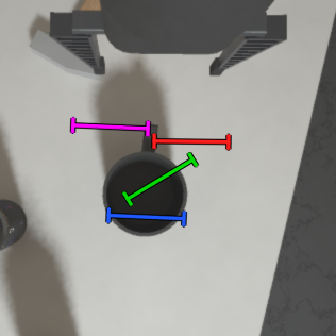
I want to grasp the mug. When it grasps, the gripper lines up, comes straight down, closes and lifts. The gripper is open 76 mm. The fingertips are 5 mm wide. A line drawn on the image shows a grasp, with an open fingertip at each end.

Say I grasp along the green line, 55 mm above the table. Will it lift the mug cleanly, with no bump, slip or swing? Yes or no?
Yes
